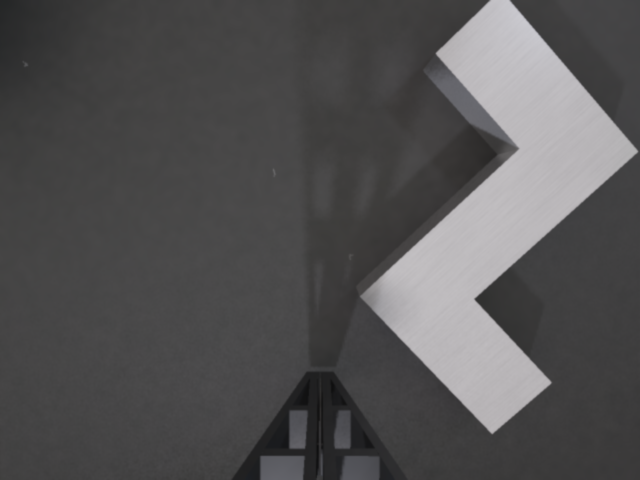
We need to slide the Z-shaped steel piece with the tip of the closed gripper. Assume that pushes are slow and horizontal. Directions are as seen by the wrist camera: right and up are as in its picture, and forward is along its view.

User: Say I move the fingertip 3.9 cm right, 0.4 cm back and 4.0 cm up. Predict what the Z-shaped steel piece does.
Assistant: It slides along with almost no turn.

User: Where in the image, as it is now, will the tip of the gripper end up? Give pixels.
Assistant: [425, 278]
